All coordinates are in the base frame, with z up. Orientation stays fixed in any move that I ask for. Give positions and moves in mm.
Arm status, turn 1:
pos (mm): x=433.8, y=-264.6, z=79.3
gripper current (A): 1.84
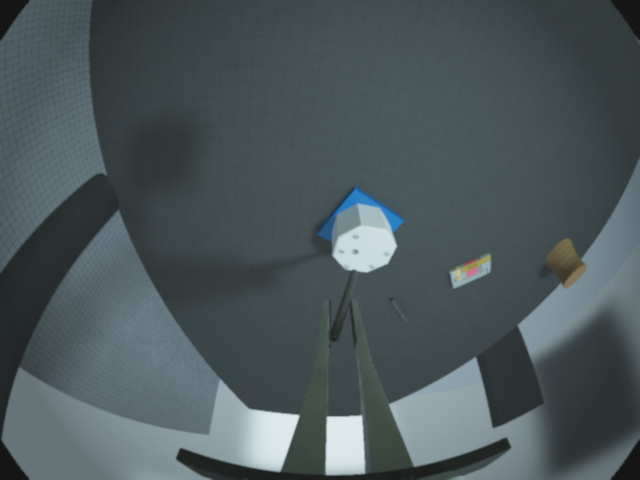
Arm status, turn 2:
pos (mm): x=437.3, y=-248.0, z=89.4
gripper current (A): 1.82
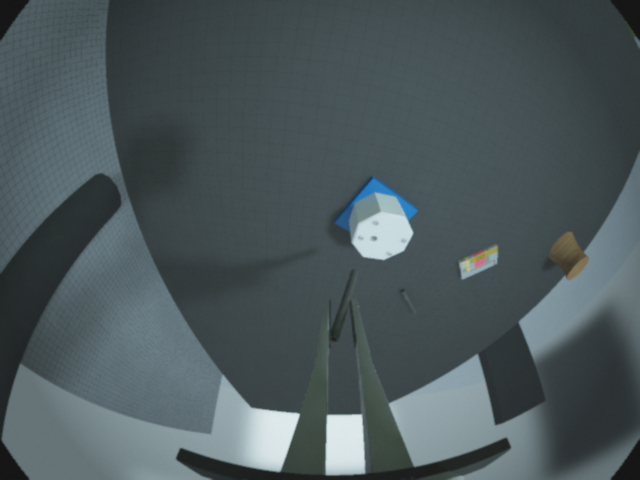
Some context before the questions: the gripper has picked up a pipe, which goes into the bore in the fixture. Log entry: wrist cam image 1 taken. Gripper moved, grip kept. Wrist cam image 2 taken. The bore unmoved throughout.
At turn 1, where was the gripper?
x=433.8, y=-264.6, z=79.3
